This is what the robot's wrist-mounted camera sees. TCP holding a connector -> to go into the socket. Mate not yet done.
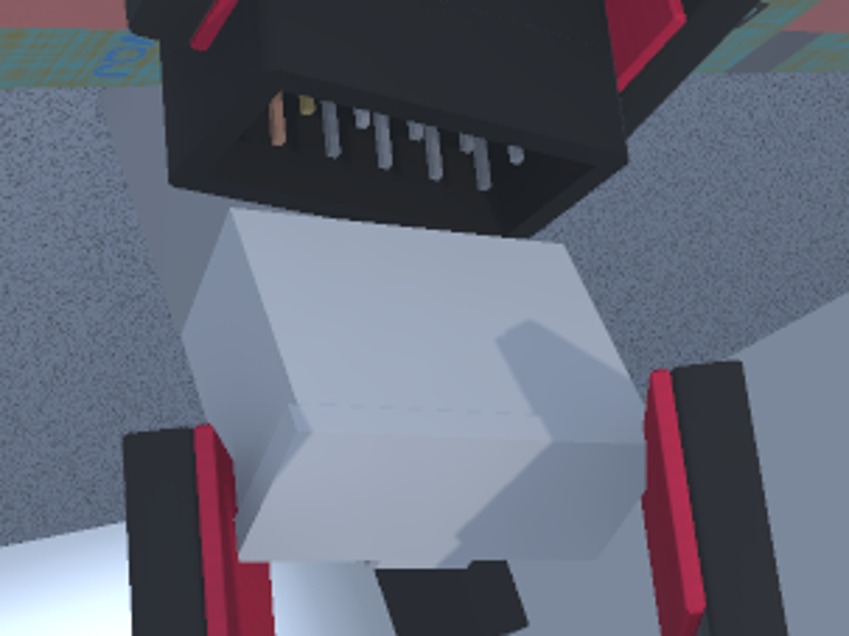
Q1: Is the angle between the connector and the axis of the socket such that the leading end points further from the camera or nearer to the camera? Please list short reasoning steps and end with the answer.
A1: If it were straight, the connector would be seen about 65° from end-on
It's seen about 48° from end-on
Its rear end leans 65 - 48 = 17° nearer to the camera, so its leading end points further from the camera
=> further

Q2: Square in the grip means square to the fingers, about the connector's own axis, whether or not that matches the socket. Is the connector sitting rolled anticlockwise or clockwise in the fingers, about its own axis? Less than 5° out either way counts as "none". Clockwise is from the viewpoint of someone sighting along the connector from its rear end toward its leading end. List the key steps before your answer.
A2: Across its leading end, its midline runs from (203,270) to (529,299)
Square in the fingers, that would run from (200,337) to (545,234)
So it's rolled about 29° clockwise
=> clockwise

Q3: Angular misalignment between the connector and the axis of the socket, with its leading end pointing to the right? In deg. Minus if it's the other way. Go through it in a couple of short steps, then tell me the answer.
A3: Leading end at (375,285)
10 mm back along its center line: (419,395)
If it were straight, that would be at (389,426)
The difference has a component of 32.7 px to the right
At about 15.67 px/mm, that's 32.7 / 15.67 = 2.1 mm
Its rear end leans asin(2.1 / 10) = 12° that way, so its leading end points to the left
=> -12

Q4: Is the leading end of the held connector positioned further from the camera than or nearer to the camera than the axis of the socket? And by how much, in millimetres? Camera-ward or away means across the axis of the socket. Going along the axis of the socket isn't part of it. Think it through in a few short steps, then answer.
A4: Leading end at (375,285), socket at (403,171)
Gap along the axis ≈ 9.3 mm
Pushed straight in, it lands at (362,160)
Its miss has a component of 14.4 px nearer to the camera
Scale that way ≈ 7.25 px/mm
Offset = 14.4 / 7.25 = 2.0 mm
=> 2.0 mm nearer

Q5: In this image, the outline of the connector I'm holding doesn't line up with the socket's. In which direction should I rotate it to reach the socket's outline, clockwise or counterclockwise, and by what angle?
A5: Clockwise, 5°.

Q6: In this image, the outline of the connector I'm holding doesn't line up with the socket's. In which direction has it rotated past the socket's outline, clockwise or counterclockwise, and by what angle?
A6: Counterclockwise, 5°.

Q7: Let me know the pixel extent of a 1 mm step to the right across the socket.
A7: 14.5

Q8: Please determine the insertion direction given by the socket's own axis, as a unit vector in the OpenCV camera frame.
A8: [-0.11, -0.95, 0.29]

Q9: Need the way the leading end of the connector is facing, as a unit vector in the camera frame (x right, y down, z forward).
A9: [-0.31, -0.77, 0.55]

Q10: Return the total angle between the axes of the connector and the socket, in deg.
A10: 22
